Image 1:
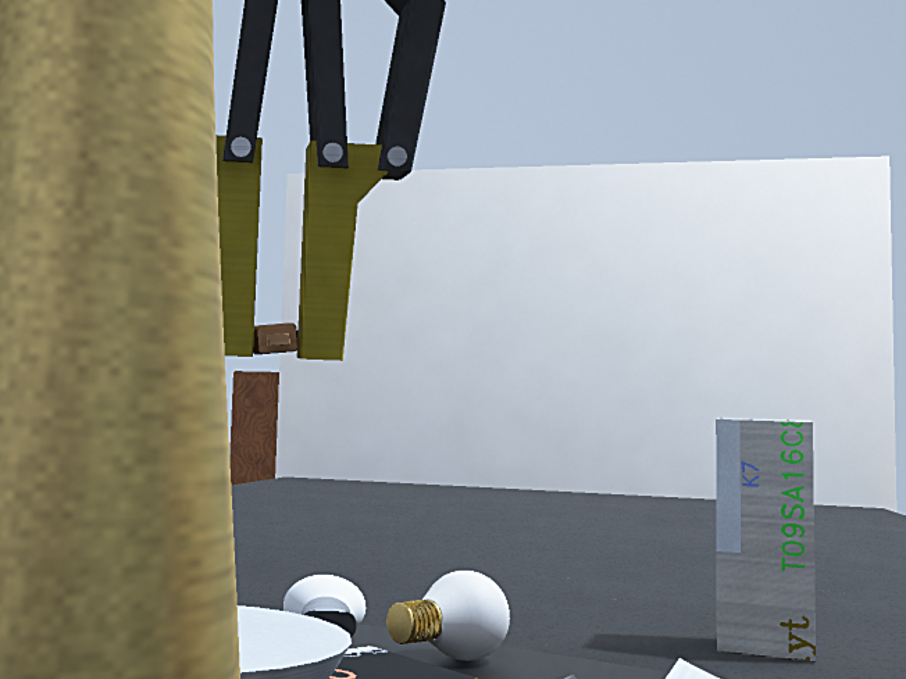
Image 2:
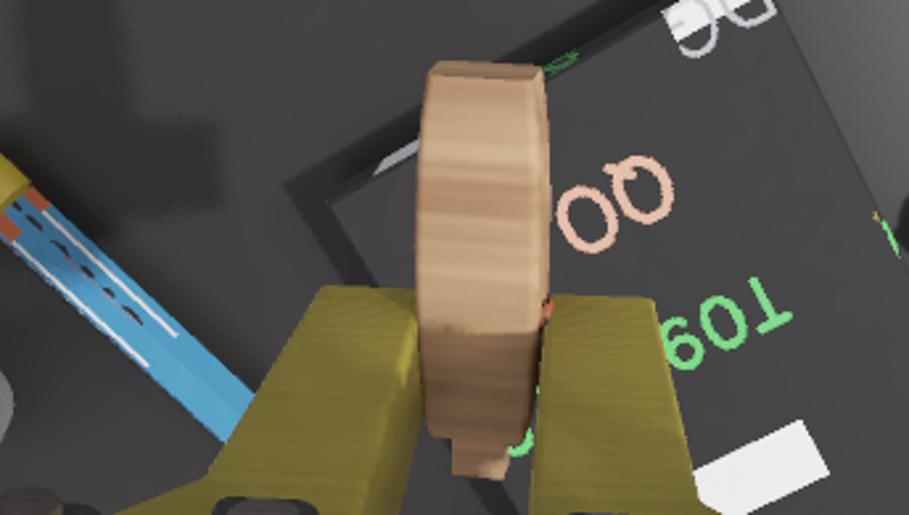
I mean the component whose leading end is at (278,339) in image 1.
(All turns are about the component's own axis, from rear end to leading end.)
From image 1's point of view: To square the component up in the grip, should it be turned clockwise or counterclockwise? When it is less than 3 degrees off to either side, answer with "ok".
clockwise
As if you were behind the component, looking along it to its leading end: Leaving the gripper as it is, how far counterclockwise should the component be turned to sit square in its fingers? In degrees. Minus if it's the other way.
7
